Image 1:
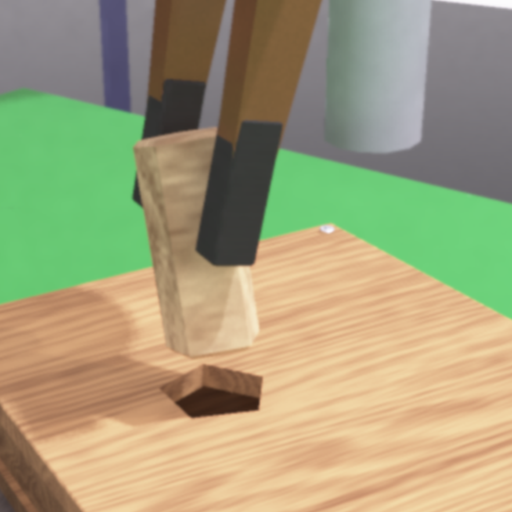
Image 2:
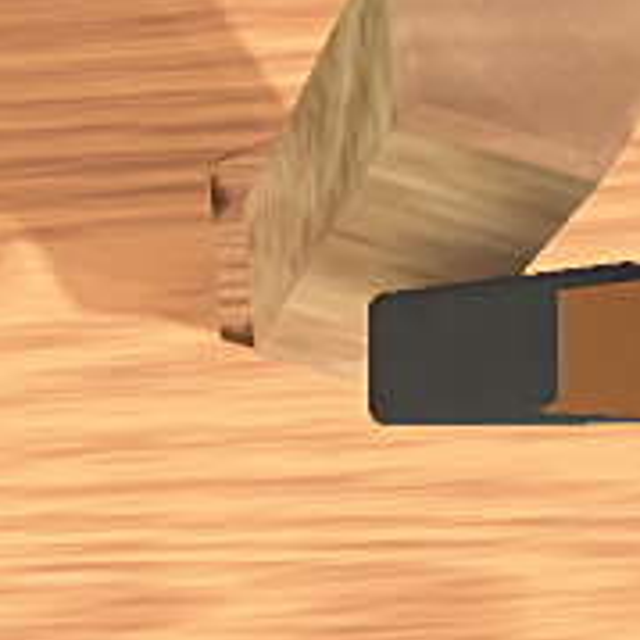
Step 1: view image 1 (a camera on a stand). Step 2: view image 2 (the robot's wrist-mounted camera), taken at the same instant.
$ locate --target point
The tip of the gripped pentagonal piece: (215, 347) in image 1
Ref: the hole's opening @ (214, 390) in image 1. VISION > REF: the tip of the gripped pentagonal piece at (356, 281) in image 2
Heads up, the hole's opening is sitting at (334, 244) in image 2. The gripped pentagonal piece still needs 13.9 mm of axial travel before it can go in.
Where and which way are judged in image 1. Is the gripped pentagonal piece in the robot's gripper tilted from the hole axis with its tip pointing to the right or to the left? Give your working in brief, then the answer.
Tip at (215, 347)
30 mm back along its center line: (194, 214)
If it were straight, that would be at (214, 221)
The difference has a component of 19.9 px to the left
At about 4.7 px/mm, that's 19.9 / 4.7 = 4.2 mm
Its back end leans asin(4.2 / 30) = 8° that way, so its tip points to the right
=> Right

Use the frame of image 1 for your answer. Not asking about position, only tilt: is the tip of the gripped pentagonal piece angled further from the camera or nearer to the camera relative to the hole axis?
Nearer

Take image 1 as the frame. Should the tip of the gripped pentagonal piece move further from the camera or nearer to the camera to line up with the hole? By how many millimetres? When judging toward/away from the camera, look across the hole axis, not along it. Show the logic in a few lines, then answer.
Image 1: tip at (215, 347), hole at (214, 390)
Image 2: tip at (356, 281), hole at (334, 244)
Let g be the gap along the axis, d the offset away from image 1's camera, and s the offset to the right in image 1
s ≈ 0.2 mm
In image 1 it looks 9.6 mm out along the axis: 0.86 g + 0.51 d = 9.6
In image 2 it looks 3.5 mm across the axis (down is positive): -0.72 d + 0.7 s = 3.5
Solving: g = 13.9 mm, d = -4.7 mm
=> Further, 4.7 mm

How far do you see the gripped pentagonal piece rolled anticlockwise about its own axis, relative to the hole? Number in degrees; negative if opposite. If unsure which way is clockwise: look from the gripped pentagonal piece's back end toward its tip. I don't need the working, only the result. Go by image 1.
-4
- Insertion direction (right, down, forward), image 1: [0.05, 0.90, 0.42]
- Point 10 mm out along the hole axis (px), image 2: (365, 234)
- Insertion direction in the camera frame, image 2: [-0.05, 0.00, 1.00]
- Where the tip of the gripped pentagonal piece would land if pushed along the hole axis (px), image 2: (313, 292)
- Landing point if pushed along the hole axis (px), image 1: (216, 401)

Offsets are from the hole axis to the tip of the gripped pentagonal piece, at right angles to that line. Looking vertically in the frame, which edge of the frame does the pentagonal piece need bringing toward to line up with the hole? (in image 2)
The top edge

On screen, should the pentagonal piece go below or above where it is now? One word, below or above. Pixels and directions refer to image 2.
above

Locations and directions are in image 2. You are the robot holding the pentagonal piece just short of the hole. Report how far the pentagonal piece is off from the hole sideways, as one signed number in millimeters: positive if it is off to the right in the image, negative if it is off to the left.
-1.8 mm

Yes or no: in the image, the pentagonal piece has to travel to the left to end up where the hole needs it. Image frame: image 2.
No
